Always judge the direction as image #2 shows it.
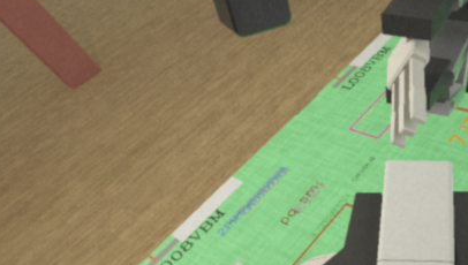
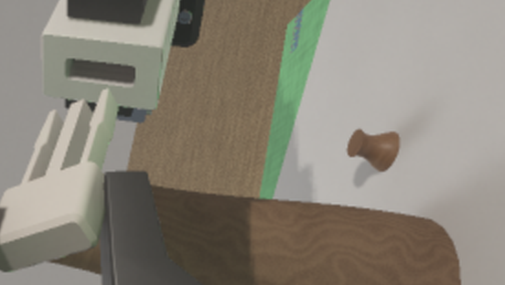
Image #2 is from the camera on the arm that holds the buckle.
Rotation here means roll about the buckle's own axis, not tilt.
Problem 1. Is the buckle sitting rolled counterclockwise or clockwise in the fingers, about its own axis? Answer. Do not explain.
Counterclockwise
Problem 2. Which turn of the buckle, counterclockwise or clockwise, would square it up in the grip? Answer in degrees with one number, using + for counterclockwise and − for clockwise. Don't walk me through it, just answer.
-30.5
